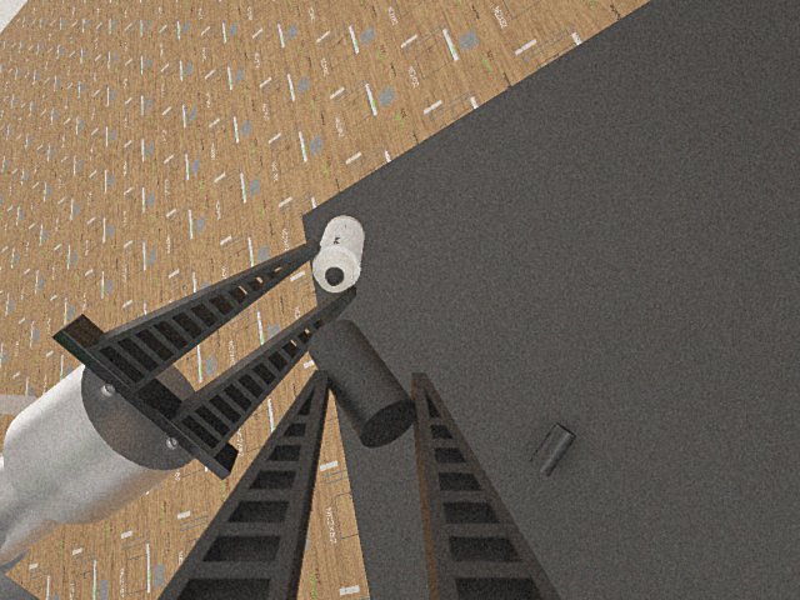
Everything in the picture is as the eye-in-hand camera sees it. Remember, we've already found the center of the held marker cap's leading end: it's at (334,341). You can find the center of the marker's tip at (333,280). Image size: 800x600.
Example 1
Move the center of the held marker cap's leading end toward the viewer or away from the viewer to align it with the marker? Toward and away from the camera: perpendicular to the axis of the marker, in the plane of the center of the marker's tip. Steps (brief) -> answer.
Leading end at (334,341), marker at (333,280)
Gap along the axis ≈ 30.3 mm
Pushed straight on, it lands at (341,302)
Its miss has a component of 19.3 px away from the viewer
Scale that way ≈ 2.51 px/mm
Offset = 19.3 / 2.51 = 7.7 mm
=> toward

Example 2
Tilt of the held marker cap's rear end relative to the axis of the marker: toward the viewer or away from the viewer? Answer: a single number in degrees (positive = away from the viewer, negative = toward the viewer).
9

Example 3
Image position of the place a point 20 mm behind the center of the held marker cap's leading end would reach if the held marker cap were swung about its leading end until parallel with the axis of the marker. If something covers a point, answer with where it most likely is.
(327,375)

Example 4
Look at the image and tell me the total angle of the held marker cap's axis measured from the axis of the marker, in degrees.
32
